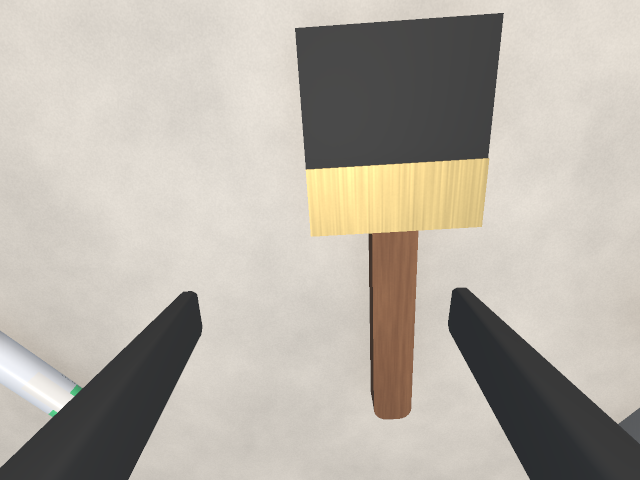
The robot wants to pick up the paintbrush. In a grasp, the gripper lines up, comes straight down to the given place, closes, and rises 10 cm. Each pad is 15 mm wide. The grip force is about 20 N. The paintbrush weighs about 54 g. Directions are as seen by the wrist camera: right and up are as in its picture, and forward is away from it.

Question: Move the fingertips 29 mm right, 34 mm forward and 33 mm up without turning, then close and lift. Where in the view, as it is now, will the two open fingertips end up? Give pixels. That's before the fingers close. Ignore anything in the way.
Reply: [301, 209] and [490, 206]

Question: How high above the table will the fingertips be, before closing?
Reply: 6 mm

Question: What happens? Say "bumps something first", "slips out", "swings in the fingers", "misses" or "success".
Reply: success

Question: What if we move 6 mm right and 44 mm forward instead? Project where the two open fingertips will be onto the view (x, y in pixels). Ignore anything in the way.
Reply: [248, 289] and [424, 287]

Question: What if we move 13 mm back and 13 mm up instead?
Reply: [183, 273] and [468, 268]

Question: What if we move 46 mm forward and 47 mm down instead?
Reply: [236, 397] and [410, 395]

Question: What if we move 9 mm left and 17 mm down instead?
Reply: [168, 365] and [418, 362]

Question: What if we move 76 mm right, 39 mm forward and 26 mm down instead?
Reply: [416, 354] and [599, 352]

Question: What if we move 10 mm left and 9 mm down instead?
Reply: [166, 340] and [415, 337]

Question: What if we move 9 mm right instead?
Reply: [231, 310] and [480, 307]
